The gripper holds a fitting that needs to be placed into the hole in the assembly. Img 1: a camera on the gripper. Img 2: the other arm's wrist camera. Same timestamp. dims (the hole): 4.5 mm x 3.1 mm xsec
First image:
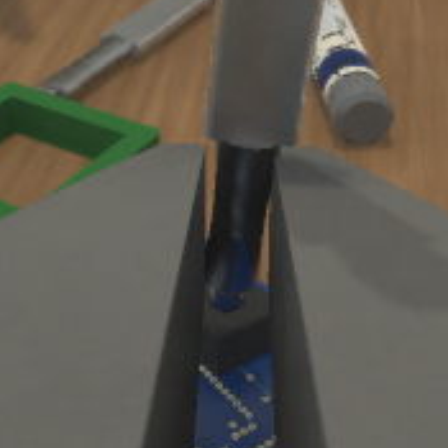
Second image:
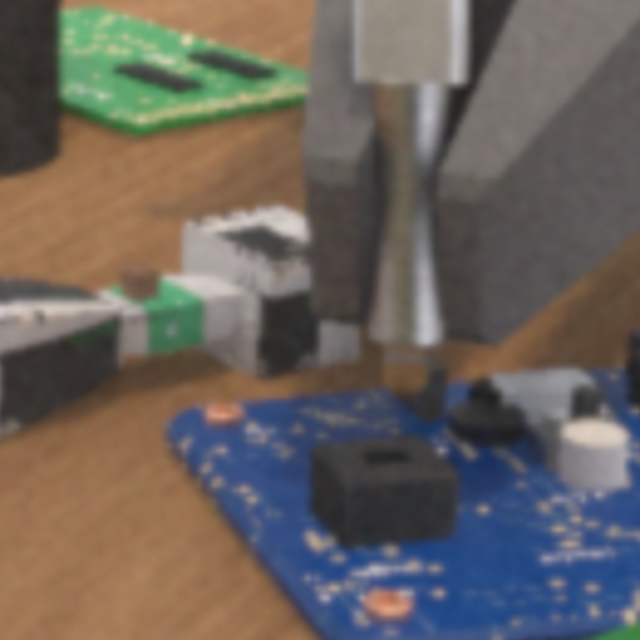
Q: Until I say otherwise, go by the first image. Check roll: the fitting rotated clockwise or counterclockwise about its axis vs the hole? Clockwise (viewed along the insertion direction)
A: Clockwise

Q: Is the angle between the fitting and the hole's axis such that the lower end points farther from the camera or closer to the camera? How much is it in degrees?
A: Farther, 9°

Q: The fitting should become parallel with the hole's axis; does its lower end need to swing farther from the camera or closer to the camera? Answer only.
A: Closer

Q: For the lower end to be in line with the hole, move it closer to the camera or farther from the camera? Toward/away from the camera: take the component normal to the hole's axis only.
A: Farther

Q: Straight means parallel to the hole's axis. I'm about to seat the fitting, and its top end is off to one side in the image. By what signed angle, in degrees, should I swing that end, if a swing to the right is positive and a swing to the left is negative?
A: -5°
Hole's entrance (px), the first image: (229, 302)
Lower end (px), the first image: (225, 306)
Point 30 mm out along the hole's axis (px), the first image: (230, 98)
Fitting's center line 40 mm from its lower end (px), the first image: (264, 37)
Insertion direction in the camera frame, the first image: [-0.02, 0.85, 0.53]
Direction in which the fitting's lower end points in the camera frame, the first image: [-0.12, 0.75, 0.65]
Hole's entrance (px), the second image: (385, 457)
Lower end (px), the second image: (407, 398)
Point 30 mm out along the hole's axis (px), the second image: (403, 123)
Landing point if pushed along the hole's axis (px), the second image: (405, 438)
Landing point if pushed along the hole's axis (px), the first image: (225, 329)

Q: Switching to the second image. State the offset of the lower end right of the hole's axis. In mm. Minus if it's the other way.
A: 1.7

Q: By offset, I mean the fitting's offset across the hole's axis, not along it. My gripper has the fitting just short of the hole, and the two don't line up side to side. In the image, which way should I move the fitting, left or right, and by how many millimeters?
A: Left, 1.7 mm

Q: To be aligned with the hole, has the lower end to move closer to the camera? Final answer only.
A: Yes
